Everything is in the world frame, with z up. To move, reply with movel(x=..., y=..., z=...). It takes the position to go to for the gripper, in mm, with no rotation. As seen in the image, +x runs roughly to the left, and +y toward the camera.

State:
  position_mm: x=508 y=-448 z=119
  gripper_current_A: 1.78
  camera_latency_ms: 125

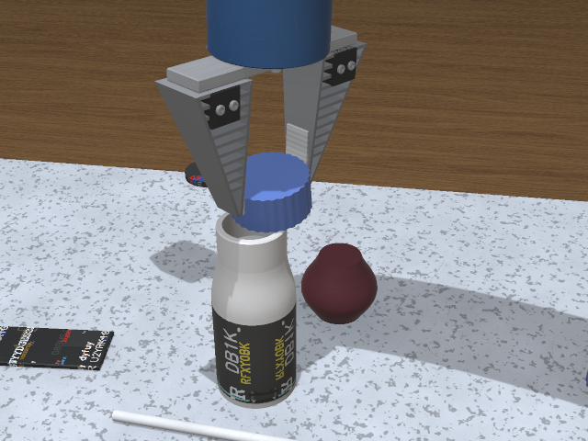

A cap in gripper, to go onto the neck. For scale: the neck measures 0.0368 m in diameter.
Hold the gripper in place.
movel(x=508, y=-448, z=119)

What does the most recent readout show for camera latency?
125 ms
